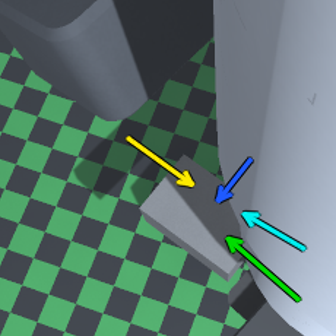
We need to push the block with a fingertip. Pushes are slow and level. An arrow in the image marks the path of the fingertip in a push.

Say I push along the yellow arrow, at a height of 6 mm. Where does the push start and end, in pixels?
From [128, 138] to [191, 184]

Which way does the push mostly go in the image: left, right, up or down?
right

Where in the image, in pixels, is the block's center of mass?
[206, 219]

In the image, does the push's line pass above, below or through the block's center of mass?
Above it

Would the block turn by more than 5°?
Yes
